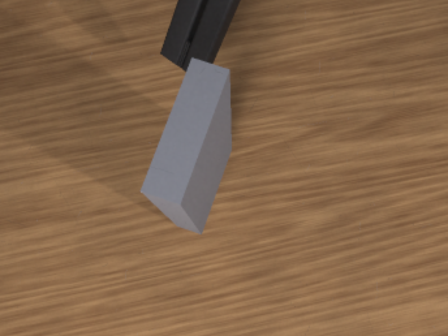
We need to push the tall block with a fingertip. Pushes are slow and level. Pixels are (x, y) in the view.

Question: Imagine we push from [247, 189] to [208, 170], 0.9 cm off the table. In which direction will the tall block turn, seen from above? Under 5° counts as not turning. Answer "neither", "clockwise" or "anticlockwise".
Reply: anticlockwise
